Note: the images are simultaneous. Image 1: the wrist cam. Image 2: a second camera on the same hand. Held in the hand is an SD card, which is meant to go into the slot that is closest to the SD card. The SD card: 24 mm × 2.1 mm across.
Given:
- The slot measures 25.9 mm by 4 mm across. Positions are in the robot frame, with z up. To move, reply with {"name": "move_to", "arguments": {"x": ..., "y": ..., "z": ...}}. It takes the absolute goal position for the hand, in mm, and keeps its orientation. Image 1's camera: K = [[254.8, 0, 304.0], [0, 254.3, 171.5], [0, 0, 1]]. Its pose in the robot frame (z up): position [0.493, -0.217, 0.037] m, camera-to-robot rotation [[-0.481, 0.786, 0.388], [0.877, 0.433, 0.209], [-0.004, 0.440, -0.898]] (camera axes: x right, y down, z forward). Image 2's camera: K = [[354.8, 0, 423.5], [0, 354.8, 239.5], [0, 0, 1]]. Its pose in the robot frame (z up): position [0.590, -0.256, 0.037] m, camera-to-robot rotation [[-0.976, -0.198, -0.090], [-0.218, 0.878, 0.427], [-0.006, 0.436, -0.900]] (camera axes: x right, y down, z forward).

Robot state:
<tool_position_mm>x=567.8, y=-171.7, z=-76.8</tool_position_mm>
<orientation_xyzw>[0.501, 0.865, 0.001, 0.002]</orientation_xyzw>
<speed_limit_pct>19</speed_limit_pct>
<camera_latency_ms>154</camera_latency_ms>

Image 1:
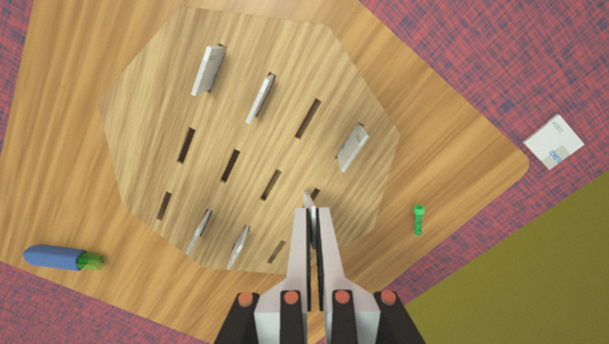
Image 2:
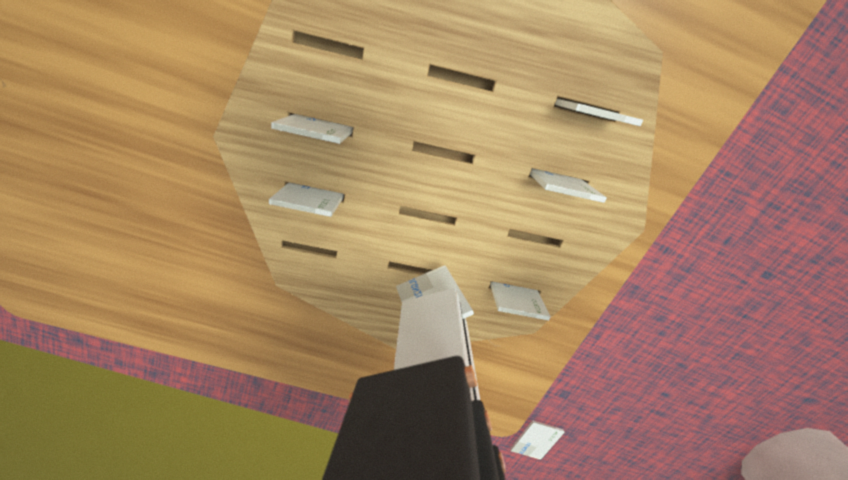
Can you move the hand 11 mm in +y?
{"name": "move_to", "arguments": {"x": 567.8, "y": -160.7, "z": -76.8}}
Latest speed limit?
19%
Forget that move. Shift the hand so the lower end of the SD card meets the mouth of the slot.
{"name": "move_to", "arguments": {"x": 570.3, "y": -167.9, "z": -88.0}}
